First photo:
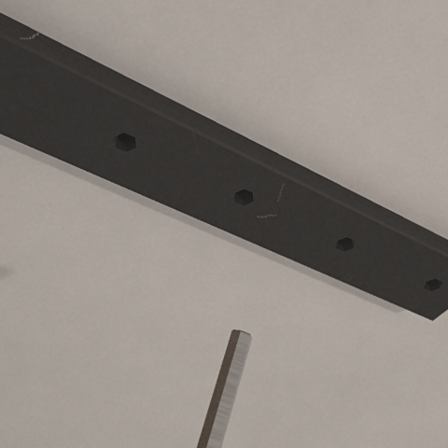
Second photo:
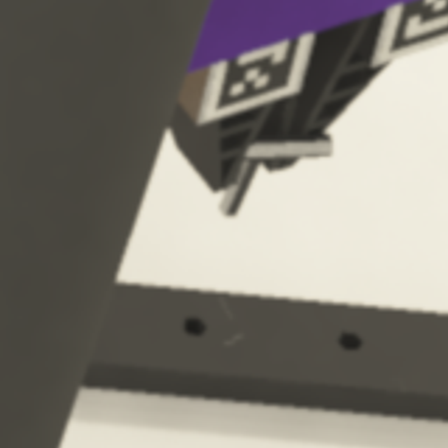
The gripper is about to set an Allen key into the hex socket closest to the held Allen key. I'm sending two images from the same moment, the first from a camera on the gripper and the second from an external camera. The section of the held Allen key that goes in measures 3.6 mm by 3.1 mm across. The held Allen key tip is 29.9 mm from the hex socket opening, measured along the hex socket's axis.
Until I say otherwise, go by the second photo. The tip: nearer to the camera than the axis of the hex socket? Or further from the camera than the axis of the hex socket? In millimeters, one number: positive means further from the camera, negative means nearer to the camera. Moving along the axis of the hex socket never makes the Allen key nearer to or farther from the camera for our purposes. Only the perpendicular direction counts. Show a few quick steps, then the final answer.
The second photo: tip at (229, 207), hex socket at (194, 326)
The first photo: tip at (242, 332), hex socket at (244, 197)
Let g be the gap along the axis, d the offset away from the second photo's camera, and s the offset to the right in the second photo
s ≈ 0.8 mm
In the second photo it looks 19.3 mm out along the axis: 0.69 g + 0.72 d = 19.3
In the first photo it looks 21.3 mm out along the axis: 0.67 g - 0.52 d + 0.54 s = 21.3
Solving: g = 29.8 mm, d = -1.7 mm
=> -1.7

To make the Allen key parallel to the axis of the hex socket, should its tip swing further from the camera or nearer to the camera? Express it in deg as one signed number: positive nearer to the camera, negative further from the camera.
28

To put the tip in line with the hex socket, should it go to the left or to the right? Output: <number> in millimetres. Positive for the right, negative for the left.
-0.8

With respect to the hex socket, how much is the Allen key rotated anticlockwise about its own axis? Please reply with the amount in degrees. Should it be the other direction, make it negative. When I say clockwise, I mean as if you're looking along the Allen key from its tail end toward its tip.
7

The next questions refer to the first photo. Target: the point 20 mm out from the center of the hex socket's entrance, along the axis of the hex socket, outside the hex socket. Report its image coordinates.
(246, 276)

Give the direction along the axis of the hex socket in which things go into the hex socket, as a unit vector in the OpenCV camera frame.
[-0.03, -0.63, 0.78]

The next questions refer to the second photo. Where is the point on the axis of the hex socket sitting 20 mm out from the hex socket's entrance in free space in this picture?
(215, 241)

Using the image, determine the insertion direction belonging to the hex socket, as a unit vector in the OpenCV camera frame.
[-0.07, 0.72, 0.69]

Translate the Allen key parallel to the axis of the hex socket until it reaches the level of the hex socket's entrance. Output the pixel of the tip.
(196, 336)

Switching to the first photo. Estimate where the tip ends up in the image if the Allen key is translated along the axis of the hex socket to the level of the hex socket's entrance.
(240, 204)

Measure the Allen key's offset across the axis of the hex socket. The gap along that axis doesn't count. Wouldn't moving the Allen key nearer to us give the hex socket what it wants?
Yes

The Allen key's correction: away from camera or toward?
Toward the camera.

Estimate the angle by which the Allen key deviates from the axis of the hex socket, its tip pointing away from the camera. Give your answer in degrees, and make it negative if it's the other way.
-22
